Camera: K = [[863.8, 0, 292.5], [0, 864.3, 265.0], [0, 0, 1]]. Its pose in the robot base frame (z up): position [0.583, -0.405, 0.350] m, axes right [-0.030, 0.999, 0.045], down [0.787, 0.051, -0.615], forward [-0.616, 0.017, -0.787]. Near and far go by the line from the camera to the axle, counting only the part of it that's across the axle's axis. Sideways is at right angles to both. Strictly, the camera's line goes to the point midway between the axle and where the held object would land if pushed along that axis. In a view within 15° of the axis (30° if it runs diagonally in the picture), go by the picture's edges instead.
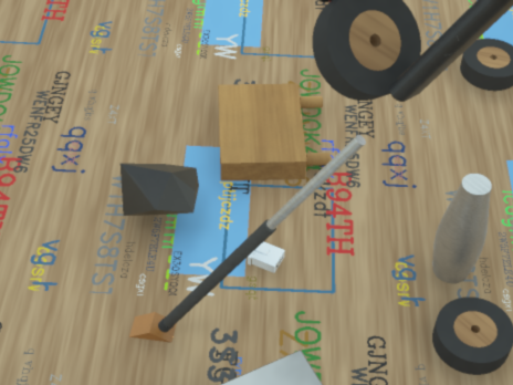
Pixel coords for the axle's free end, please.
(360, 139)

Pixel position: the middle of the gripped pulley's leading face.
(358, 48)

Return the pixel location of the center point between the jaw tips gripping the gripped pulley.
(365, 41)

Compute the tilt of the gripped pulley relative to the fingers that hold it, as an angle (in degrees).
30

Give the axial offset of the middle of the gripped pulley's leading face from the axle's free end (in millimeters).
12.5

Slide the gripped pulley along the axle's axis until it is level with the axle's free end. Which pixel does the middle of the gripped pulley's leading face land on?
(338, 69)

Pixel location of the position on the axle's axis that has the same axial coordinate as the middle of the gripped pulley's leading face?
(382, 119)

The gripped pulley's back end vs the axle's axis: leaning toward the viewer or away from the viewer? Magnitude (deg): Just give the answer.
27° toward

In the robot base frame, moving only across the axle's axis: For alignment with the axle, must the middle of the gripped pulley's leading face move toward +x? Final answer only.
Yes

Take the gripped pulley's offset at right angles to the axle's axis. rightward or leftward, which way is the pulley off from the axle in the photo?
leftward

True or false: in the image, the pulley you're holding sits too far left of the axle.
True

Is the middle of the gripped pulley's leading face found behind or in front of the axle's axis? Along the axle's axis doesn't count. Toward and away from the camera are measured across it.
Behind

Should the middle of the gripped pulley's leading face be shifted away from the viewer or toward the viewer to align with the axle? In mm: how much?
20.4 mm toward

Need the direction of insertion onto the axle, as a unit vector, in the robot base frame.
[-0.05, -0.51, -0.86]

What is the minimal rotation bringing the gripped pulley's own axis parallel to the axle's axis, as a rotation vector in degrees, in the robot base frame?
[-1, -26, 15]
